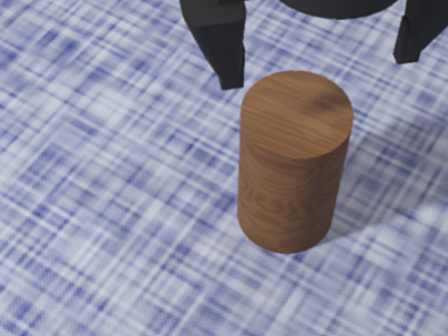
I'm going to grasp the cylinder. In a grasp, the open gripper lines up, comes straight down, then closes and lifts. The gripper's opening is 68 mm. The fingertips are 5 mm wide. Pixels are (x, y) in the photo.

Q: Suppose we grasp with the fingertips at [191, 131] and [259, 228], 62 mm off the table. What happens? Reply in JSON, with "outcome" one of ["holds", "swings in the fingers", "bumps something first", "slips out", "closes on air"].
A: {"outcome": "closes on air"}
